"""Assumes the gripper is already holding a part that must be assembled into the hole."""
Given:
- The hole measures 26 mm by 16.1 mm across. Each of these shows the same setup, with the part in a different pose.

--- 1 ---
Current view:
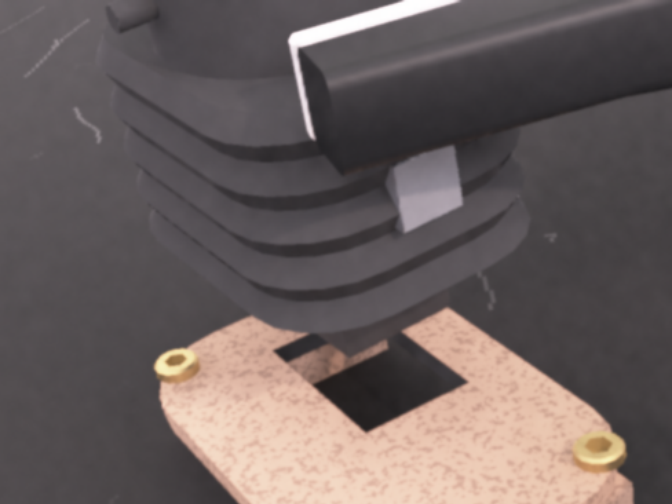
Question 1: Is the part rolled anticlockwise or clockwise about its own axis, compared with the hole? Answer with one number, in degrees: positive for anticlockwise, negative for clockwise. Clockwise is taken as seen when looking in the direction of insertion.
2
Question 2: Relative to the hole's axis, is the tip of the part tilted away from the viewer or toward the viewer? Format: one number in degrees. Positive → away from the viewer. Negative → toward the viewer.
1
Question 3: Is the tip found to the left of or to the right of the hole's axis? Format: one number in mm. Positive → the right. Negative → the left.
-0.8
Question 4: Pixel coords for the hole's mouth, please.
(367, 365)

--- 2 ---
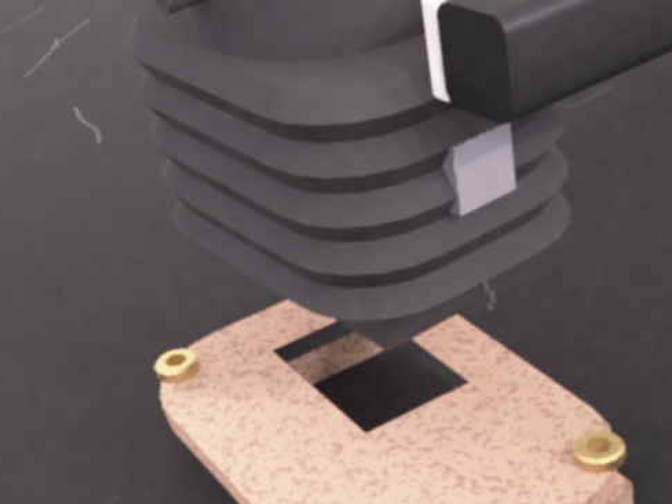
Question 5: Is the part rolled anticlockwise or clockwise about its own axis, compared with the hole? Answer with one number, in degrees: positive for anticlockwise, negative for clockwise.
6
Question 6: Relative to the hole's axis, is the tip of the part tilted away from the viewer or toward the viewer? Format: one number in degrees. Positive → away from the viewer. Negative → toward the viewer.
-1
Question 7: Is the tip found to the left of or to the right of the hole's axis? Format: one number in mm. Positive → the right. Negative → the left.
3.1
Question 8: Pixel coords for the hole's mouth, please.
(367, 365)

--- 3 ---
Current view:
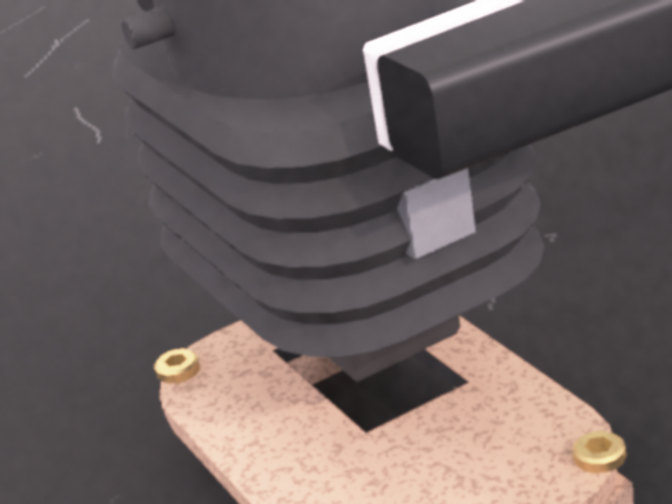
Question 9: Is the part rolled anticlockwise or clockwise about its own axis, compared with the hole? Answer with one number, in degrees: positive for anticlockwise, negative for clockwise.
0
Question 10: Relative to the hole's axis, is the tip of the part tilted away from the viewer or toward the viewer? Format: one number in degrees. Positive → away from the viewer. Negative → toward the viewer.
0
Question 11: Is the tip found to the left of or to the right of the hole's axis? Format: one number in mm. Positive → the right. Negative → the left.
0.0
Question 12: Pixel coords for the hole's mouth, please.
(367, 365)

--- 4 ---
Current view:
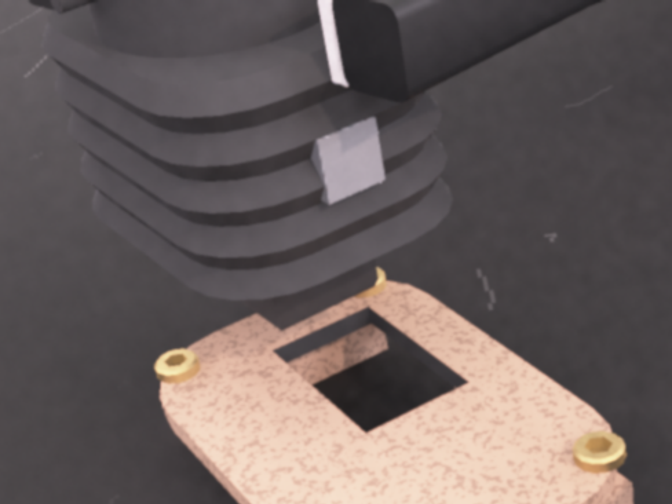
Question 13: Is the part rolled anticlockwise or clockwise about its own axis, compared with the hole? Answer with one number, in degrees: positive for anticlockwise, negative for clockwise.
3
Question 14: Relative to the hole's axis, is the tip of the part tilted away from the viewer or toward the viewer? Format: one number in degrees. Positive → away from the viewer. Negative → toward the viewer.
-1
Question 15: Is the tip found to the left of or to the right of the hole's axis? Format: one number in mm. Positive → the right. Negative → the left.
-8.9
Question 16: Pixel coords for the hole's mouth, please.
(367, 365)

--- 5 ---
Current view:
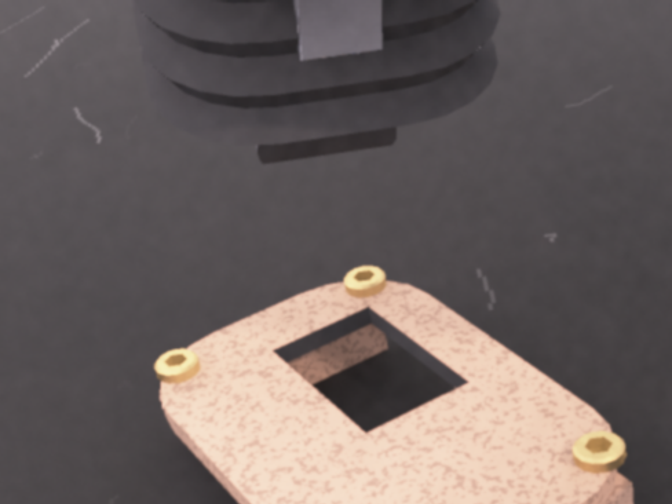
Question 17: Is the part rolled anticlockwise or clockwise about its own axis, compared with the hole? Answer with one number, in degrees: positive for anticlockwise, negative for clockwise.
-20
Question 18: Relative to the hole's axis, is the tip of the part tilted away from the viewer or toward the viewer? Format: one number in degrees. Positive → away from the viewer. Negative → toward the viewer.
13
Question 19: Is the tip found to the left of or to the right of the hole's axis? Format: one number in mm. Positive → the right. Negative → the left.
-0.7
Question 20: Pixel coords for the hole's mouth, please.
(367, 365)

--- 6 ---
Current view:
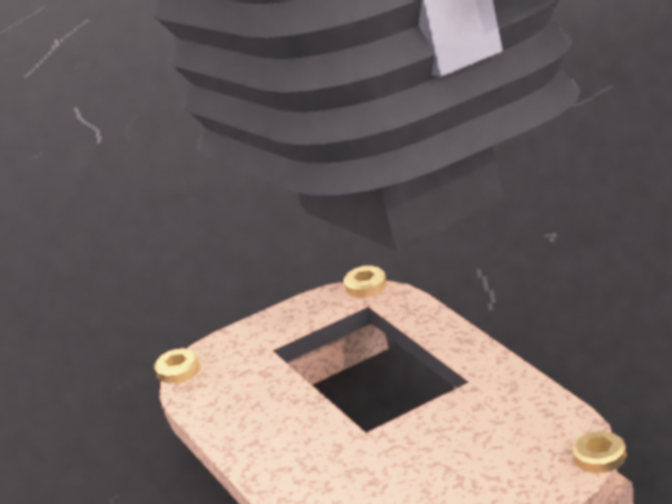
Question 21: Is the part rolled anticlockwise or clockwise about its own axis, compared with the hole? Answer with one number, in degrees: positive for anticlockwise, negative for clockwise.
0
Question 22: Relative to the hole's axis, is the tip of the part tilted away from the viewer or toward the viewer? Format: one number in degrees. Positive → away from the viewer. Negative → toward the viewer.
-8
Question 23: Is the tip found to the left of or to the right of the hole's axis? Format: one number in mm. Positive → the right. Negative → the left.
7.8
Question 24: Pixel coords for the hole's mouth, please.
(367, 365)

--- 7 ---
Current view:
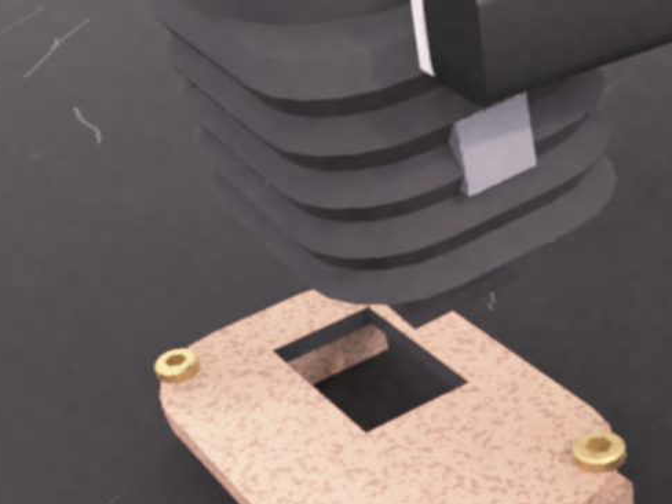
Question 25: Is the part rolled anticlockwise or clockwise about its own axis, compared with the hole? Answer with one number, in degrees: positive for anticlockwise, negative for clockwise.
-4
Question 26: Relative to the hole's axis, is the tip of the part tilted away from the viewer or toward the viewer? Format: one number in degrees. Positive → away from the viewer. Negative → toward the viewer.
2
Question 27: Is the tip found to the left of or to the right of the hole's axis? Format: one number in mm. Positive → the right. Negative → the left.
8.9
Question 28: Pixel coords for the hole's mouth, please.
(367, 365)

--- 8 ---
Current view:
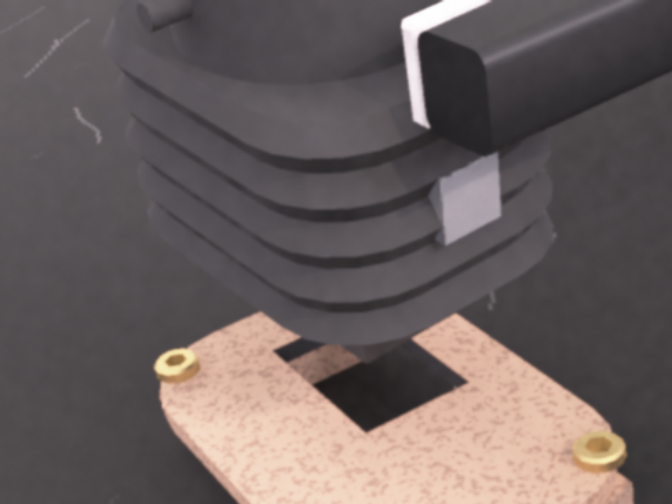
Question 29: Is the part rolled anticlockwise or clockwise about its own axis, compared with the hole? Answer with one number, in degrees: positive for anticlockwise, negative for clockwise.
6
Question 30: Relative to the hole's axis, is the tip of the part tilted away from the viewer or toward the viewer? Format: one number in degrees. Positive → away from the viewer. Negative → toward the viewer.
4
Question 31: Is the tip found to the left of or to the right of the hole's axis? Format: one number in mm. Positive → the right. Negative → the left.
0.1
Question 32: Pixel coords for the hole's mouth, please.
(367, 365)
